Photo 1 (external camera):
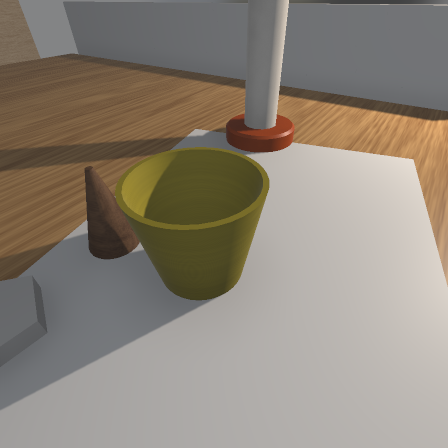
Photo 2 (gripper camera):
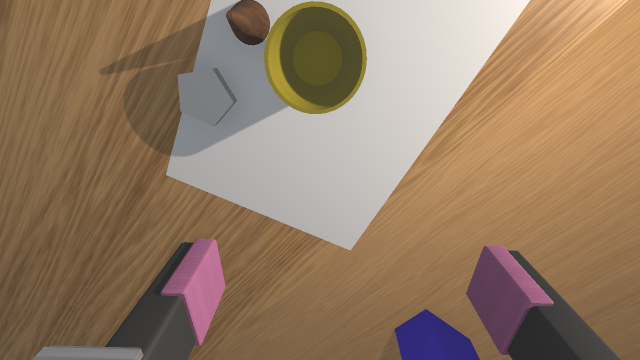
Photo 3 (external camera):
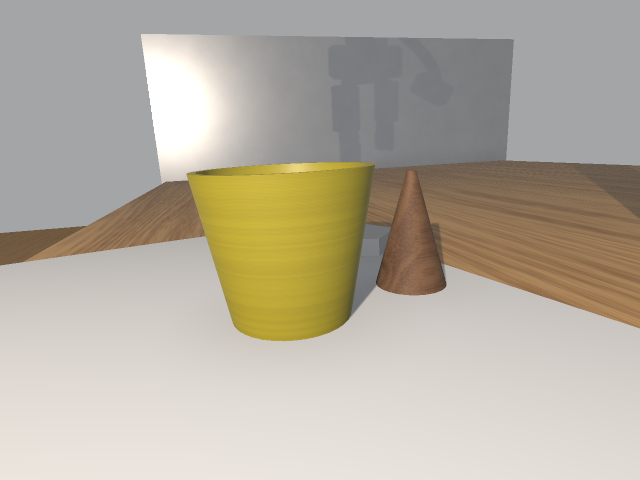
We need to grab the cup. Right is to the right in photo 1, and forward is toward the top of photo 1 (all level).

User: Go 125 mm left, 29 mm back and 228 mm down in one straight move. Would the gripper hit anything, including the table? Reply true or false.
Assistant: false
